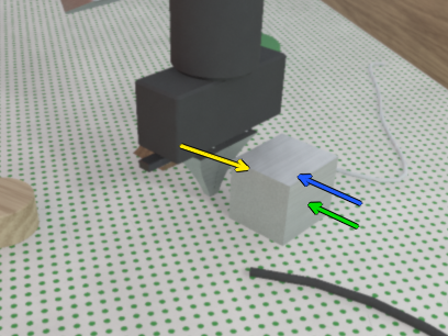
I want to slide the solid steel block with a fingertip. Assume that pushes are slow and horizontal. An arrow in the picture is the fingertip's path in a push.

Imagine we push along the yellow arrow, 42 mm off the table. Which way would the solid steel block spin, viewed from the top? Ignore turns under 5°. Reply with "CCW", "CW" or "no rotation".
CCW
